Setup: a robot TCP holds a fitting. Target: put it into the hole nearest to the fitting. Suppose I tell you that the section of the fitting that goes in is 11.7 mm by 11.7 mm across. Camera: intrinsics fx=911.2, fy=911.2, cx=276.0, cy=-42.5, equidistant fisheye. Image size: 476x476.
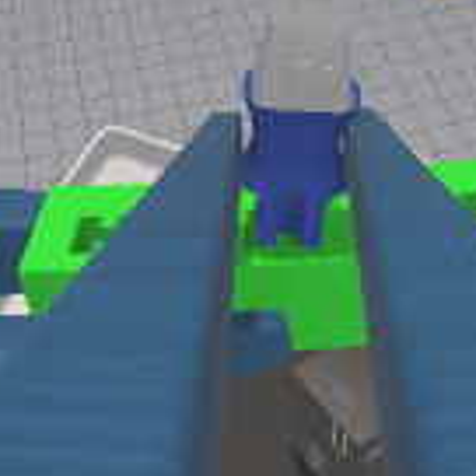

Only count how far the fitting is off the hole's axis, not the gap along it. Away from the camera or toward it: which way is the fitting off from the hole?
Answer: toward

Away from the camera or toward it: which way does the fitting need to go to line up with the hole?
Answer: away

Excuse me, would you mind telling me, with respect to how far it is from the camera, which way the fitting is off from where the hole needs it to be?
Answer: Too near the camera

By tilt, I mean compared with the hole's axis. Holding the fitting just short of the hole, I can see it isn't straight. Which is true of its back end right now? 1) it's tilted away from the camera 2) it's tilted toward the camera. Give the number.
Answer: 2

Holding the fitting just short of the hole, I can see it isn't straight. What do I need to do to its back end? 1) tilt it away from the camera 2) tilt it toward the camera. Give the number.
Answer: 1

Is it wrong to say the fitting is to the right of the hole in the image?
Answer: No

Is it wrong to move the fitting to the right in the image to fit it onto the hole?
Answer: Yes

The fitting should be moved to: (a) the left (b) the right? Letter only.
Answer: a

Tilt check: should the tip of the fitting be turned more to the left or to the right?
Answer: right

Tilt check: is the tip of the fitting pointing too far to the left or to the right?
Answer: left
